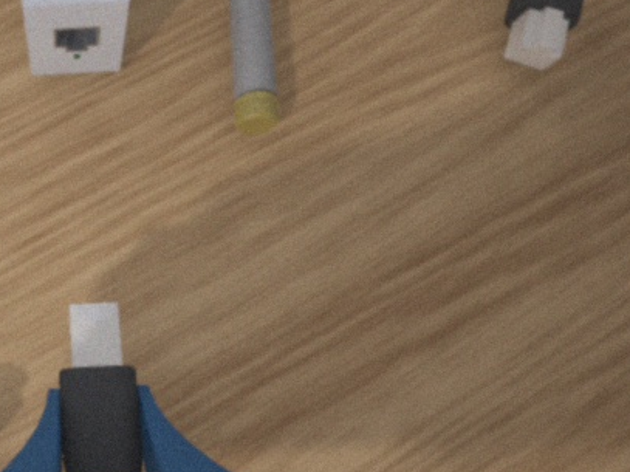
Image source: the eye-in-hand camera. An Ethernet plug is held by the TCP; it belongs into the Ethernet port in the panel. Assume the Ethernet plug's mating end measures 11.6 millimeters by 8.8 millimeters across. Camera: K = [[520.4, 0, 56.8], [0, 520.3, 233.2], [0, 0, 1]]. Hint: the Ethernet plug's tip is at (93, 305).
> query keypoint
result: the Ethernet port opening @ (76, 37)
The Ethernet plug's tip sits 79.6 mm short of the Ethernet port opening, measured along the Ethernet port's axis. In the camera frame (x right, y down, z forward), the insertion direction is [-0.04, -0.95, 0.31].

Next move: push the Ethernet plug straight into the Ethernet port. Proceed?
Yes. It's lined up and straight, so guide it straight in.

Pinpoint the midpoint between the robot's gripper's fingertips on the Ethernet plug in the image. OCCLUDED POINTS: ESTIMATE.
(98, 404)

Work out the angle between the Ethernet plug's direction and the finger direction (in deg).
47°

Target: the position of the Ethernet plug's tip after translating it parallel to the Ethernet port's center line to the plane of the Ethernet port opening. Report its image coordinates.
(76, 37)

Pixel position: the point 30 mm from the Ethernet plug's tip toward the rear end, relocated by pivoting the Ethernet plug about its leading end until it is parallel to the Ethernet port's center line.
(100, 435)

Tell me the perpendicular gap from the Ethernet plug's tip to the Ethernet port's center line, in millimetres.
0.2 mm
